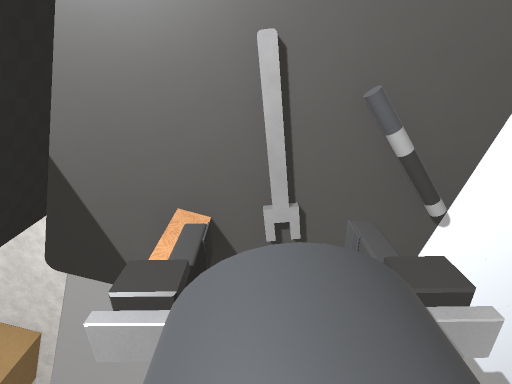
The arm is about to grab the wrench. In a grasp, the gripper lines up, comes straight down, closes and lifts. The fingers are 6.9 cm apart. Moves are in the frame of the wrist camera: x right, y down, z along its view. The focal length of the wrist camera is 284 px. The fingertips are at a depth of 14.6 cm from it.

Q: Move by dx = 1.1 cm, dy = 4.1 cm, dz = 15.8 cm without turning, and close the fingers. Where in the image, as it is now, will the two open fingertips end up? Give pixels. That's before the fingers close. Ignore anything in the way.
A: [244, 252] and [308, 252]

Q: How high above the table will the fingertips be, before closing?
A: 0.7 cm

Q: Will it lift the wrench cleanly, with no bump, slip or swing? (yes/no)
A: no

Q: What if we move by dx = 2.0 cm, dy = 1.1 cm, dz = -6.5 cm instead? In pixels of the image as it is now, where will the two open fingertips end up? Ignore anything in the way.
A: [245, 314] and [486, 311]

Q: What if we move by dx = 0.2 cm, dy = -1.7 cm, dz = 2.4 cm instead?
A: [221, 203] and [336, 202]
